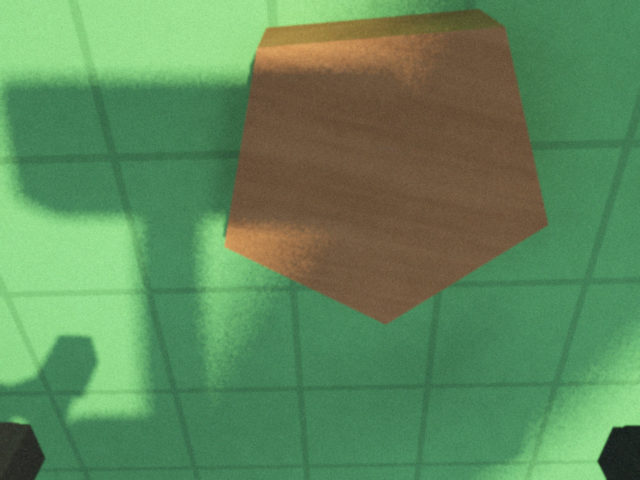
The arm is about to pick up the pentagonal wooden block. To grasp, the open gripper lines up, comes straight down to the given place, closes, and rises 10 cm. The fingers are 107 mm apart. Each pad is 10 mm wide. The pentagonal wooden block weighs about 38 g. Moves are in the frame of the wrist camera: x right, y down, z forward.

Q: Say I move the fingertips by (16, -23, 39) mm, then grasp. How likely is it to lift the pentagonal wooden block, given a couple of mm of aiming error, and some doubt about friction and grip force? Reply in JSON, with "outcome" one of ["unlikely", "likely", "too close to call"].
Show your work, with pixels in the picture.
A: Open fingertips: (176, 298) and (583, 300)
Their height above the table: 9 mm
Way in: clear.
The fingers overlap it by 10 mm from their tips.
They meet a corner or a slope.
That's too steep for friction to hold.
Answer: {"outcome": "unlikely"}

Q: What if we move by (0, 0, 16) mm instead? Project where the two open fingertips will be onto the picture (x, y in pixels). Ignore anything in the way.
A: (77, 412) and (564, 415)

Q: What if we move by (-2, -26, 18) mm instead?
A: (74, 293) and (550, 295)
